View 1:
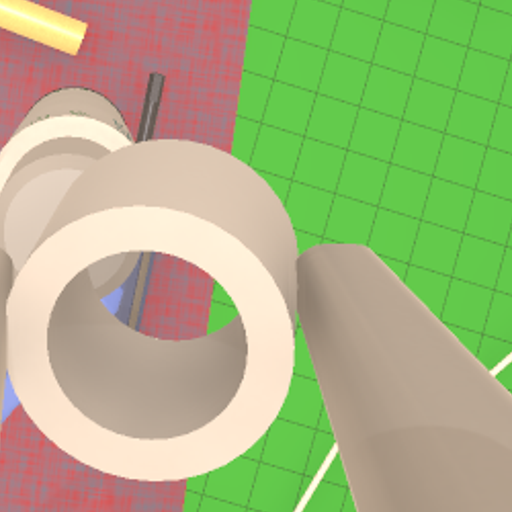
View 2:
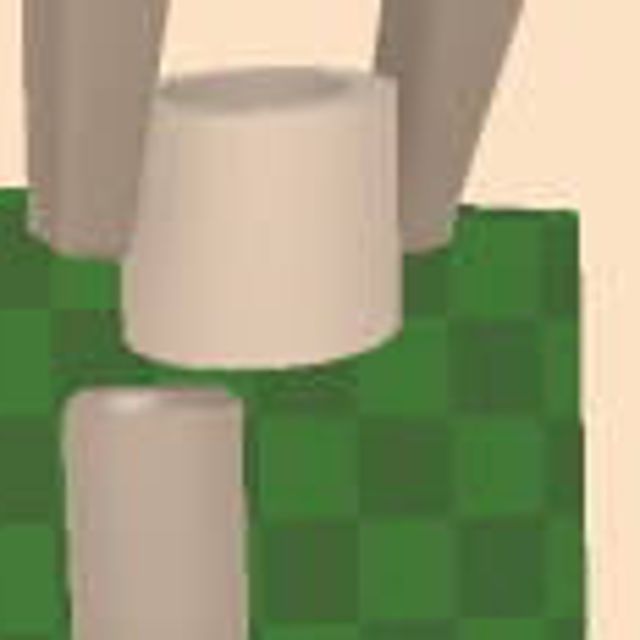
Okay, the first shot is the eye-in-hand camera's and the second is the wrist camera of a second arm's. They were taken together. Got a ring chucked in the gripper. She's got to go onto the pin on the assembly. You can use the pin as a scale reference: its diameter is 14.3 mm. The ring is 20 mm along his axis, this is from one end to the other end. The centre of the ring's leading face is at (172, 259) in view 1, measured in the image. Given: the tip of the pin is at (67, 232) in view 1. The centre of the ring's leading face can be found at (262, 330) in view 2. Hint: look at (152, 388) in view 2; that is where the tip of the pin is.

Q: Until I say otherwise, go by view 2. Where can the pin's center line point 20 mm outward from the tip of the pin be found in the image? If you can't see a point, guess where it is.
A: (148, 135)
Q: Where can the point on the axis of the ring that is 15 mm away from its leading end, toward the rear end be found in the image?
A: (255, 148)
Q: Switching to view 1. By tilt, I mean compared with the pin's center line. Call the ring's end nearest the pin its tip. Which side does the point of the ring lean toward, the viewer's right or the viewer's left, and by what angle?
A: The viewer's right, 9°
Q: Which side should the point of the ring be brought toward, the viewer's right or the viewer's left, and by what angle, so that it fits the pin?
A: The viewer's left, 9°
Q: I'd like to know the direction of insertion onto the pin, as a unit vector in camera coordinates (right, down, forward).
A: [0.00, -0.03, 1.00]
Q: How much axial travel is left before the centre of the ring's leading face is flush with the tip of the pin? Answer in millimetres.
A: 4.2 mm
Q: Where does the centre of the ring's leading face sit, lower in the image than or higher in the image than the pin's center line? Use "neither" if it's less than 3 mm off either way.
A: neither
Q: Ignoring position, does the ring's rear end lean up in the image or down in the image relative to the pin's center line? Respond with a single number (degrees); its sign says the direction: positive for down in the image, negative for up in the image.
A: 11
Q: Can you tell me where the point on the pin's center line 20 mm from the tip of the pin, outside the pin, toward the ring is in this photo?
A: (64, 265)
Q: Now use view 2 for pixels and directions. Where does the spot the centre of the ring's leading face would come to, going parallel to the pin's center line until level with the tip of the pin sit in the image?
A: (263, 382)
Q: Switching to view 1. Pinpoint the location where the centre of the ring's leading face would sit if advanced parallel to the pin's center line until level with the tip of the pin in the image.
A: (169, 252)
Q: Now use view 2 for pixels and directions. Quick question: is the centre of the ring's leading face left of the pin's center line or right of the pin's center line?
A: right
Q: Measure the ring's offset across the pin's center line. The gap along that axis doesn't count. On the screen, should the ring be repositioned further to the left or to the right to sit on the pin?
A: It should be repositioned further to the left.
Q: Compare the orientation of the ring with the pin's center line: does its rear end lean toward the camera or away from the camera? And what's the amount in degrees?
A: toward, 14 degrees
